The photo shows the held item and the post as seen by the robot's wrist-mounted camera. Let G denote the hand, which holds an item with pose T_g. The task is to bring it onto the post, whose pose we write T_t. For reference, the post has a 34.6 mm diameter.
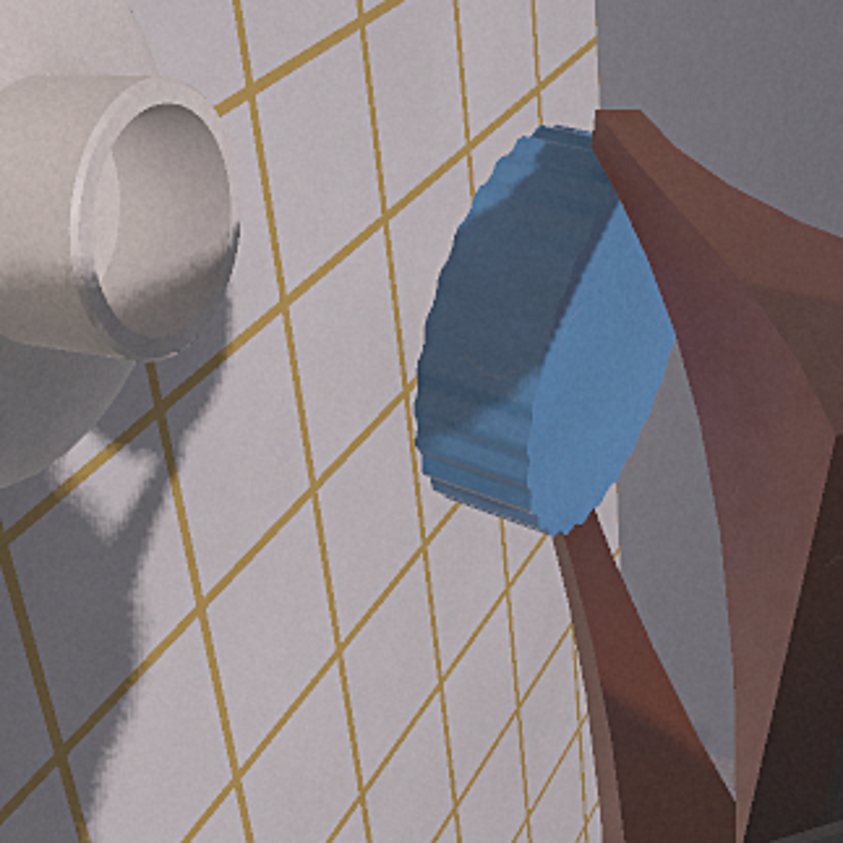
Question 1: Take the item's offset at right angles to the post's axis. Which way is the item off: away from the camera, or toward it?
away
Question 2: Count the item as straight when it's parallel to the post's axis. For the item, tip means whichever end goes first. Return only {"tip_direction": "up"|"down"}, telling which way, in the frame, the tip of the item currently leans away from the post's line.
{"tip_direction": "up"}
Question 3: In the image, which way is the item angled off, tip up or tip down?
Tip up
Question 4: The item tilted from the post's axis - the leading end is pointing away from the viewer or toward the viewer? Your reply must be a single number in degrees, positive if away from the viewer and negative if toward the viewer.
-1
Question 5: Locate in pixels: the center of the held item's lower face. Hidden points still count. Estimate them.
(509, 316)
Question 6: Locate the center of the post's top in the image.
(166, 221)
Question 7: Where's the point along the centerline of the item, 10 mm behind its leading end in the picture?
(598, 341)
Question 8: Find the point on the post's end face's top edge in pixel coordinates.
(179, 84)
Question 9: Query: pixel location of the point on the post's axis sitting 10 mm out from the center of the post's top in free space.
(234, 228)
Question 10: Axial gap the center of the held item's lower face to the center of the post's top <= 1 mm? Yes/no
No
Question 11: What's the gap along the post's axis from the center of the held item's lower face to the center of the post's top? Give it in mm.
45 mm
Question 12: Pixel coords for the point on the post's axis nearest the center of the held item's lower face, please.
(511, 252)
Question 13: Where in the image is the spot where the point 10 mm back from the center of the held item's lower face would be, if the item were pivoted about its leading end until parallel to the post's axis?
(601, 326)
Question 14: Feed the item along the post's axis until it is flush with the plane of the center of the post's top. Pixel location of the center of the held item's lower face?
(167, 277)
